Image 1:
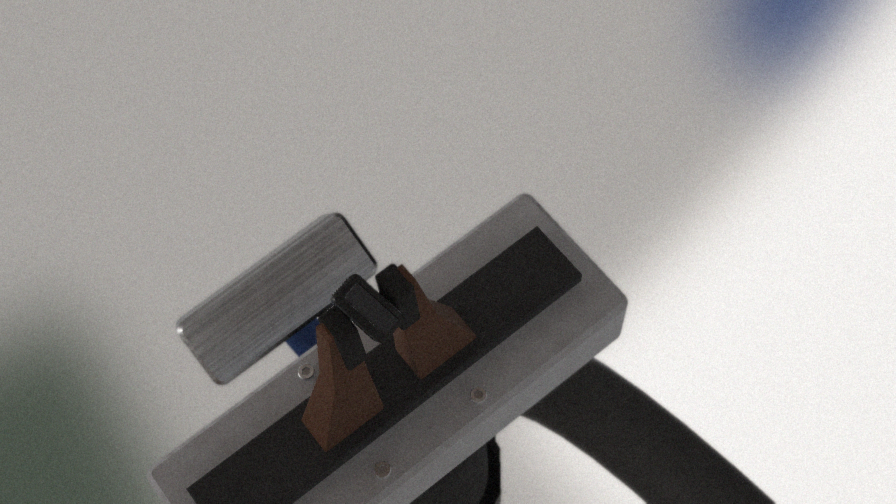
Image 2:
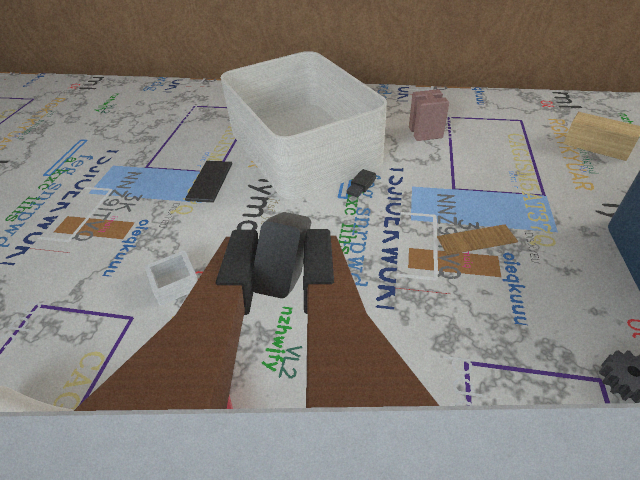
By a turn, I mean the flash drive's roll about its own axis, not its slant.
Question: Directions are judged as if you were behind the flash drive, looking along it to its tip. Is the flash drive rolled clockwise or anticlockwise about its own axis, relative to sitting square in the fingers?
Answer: Clockwise

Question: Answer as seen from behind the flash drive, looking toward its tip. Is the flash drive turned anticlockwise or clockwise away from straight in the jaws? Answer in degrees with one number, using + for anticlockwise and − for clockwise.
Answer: -12

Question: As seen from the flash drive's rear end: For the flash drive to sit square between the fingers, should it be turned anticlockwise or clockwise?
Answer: Anticlockwise
